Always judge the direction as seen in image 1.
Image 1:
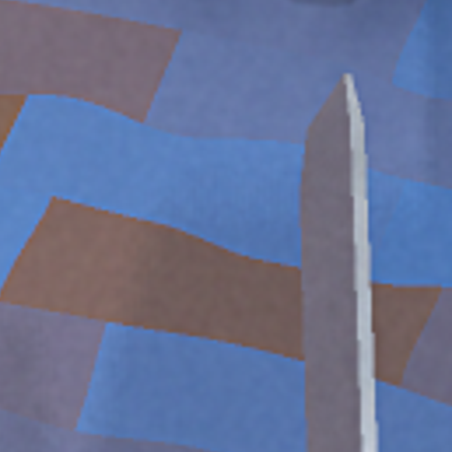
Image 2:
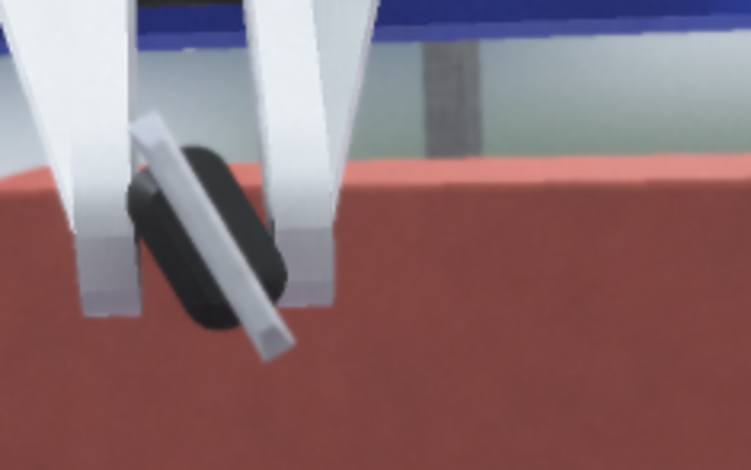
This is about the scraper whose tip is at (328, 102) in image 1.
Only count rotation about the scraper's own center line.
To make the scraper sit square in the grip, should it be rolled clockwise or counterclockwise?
Counterclockwise
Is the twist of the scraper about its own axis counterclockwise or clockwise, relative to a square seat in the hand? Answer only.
Clockwise
